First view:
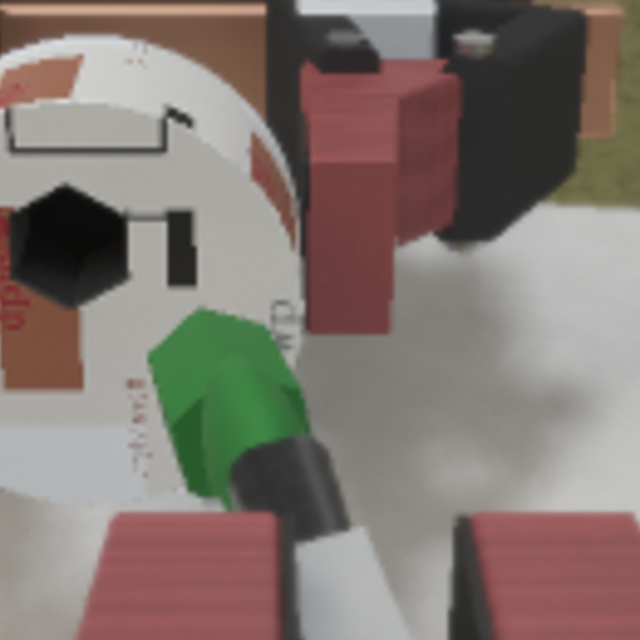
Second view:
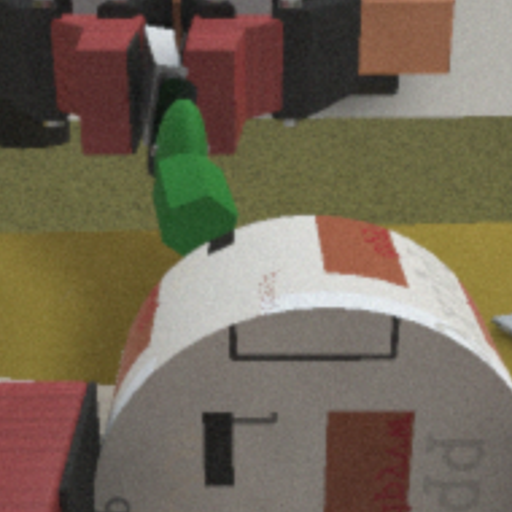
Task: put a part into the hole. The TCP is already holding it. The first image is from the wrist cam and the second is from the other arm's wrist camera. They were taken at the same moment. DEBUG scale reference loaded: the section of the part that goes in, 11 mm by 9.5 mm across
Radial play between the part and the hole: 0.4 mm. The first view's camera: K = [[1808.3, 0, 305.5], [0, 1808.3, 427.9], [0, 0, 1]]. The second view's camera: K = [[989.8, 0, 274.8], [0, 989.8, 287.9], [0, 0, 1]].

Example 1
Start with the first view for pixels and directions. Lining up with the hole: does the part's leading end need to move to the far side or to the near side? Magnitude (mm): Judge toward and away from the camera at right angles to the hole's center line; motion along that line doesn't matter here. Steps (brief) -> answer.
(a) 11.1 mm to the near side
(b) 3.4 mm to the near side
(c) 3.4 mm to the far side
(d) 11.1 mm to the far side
The first view: leading end at [212, 369], hole at [68, 248]
The second view: leading end at [201, 230], hole at [318, 335]
Let g be the gap along the axis, d the offset away from the first view's camera, and s the offset to the right in the first view
s ≈ 13.6 mm
In the first view it looks 6.3 mm out along the axis: 0.38 g + 0.92 d - 0.1 s = 6.3
In the second view it looks 16.2 mm out along the axis: 0.47 g - 0.88 d - 0.01 s = 16.2
Solving: g = 28.4 mm, d = -3.4 mm
=> c
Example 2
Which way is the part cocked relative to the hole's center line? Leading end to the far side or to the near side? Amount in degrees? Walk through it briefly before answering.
Leading end at [212, 369]
30 mm back along its center line: [282, 527]
If it were straight, that would be at [203, 569]
The difference has a component of 48.5 px to the near side
At about 13.57 px/mm, that's 48.5 / 13.57 = 3.6 mm
Its back end leans asin(3.6 / 30) = 7° that way, so its leading end points to the far side
=> Far side, 7°
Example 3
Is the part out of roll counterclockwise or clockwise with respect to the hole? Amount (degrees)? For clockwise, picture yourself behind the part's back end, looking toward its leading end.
Counterclockwise, 12°
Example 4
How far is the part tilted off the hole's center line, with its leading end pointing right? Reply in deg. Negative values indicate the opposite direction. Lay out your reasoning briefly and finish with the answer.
Leading end at [212, 369]
30 mm back along its center line: [282, 527]
If it were straight, that would be at [203, 569]
The difference has a component of 71.2 px right
At about 15.66 px/mm, that's 71.2 / 15.66 = 4.5 mm
Its back end leans asin(4.5 / 30) = 9° that way, so its leading end points left
=> -9
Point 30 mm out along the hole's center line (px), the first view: [33, 389]
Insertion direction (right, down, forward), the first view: [-0.02, -0.46, 0.89]
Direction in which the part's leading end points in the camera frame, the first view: [-0.19, -0.36, 0.91]
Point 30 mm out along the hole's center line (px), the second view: [303, 232]
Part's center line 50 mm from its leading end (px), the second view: [163, 102]
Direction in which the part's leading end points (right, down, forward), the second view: [0.20, 0.50, -0.84]
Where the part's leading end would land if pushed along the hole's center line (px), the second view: [190, 328]
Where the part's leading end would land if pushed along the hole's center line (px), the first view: [219, 238]
